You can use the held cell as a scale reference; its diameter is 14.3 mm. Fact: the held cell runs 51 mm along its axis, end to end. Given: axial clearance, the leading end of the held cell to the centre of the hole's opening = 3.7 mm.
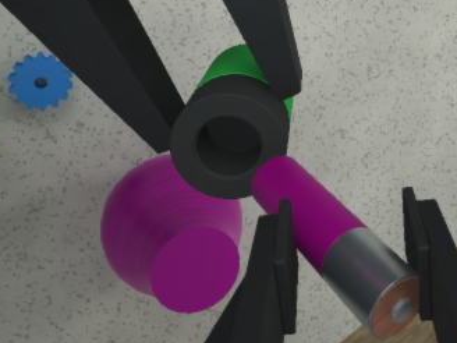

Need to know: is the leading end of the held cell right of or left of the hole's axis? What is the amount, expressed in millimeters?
13.8 mm right
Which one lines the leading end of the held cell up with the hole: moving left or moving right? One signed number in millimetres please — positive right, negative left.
-13.8
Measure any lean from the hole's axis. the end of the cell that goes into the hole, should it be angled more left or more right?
right
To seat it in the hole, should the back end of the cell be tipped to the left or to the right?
left
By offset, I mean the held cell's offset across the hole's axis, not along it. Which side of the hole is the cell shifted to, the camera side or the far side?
The far side, 4.0 mm.
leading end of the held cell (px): (275, 180)
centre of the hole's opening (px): (228, 148)
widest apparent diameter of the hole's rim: 65 px
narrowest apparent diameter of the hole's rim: 58 px
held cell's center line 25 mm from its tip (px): (328, 234)
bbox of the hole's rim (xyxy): [195, 118, 260, 177]
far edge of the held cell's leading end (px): (270, 204)
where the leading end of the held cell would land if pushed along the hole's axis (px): (276, 173)
